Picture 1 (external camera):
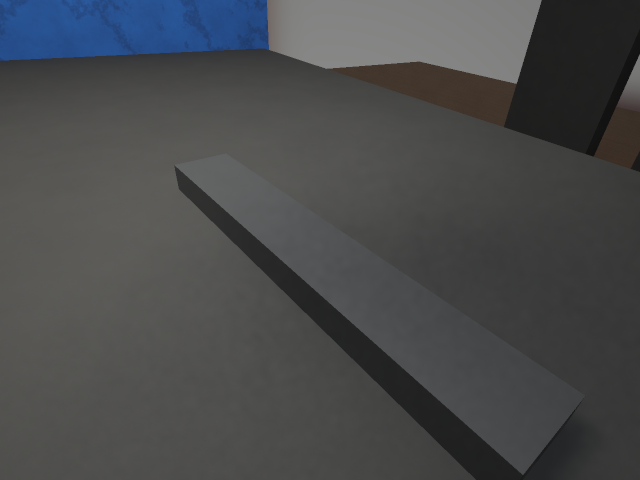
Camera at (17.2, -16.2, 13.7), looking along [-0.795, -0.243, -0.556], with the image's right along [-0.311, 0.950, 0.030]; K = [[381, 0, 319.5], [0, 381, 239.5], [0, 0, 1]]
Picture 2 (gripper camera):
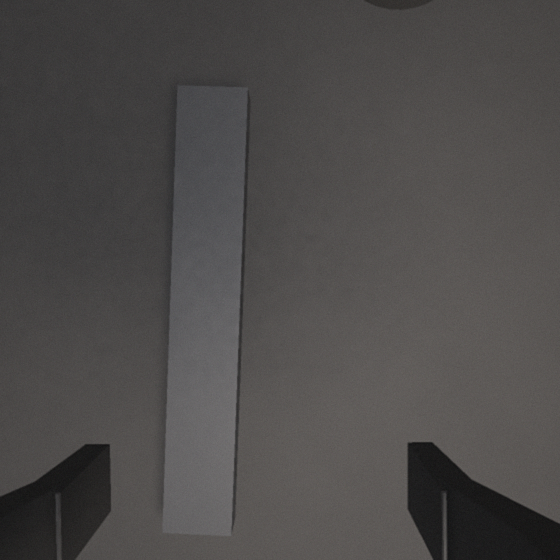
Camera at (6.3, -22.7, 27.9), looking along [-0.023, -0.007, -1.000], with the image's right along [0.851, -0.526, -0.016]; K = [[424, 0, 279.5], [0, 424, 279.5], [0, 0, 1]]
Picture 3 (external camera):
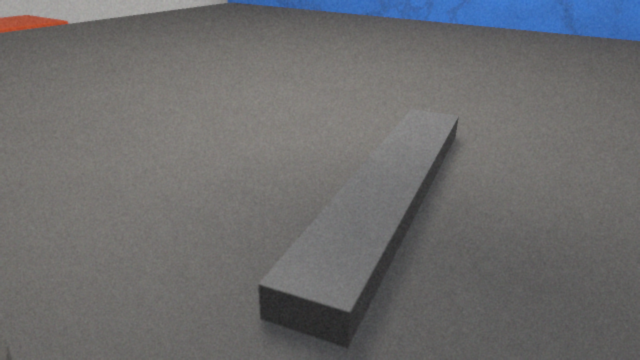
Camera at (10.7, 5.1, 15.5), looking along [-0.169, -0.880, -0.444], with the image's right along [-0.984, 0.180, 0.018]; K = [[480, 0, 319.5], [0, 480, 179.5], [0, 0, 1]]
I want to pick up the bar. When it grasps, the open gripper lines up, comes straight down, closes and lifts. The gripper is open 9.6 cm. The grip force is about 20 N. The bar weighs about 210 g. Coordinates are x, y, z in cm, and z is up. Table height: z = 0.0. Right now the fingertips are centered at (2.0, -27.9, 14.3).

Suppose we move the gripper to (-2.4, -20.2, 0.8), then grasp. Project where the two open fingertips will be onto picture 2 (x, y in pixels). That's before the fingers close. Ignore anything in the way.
(78, 310) and (226, 309)

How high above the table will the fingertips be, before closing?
0.8 cm

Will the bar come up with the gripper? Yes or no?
No
